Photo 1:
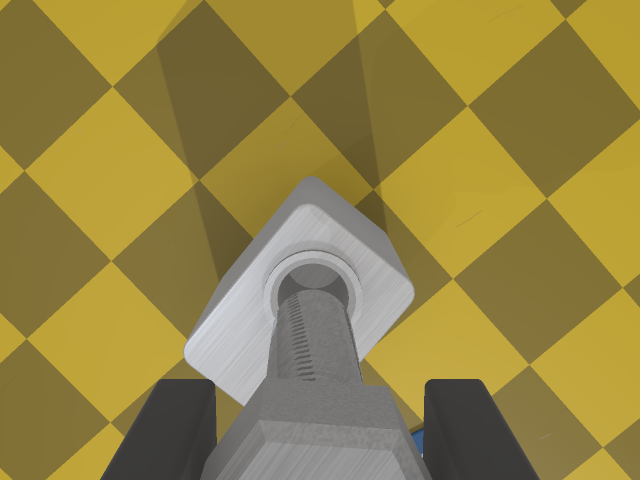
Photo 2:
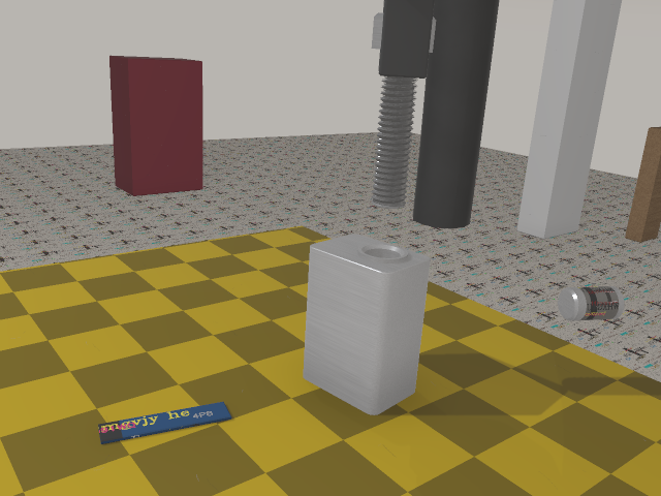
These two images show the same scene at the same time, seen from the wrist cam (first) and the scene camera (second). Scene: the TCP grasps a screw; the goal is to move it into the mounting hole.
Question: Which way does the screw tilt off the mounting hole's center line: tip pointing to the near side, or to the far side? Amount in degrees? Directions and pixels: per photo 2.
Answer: 1° to the far side

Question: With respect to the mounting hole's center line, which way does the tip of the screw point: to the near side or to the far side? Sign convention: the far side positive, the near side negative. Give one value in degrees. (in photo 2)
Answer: +1

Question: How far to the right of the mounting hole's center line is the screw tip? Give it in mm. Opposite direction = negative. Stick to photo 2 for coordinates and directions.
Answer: 0

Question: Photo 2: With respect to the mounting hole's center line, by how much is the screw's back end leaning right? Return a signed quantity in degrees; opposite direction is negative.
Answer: 0

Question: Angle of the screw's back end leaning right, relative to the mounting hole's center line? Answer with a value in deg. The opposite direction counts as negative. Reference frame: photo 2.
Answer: 0
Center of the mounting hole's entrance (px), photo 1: (313, 300)
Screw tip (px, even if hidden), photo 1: (312, 325)
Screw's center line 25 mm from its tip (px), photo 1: (313, 356)
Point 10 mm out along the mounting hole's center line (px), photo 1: (312, 309)
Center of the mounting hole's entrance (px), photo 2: (382, 251)
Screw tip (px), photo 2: (388, 204)
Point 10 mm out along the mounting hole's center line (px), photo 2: (384, 234)
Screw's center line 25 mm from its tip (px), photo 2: (392, 160)
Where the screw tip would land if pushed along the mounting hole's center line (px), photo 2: (383, 251)
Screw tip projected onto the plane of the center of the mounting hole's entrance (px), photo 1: (313, 298)

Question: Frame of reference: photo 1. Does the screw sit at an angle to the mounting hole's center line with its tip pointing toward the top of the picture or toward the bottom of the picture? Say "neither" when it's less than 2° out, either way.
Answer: neither

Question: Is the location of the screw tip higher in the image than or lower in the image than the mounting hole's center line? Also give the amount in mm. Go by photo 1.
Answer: 0 mm
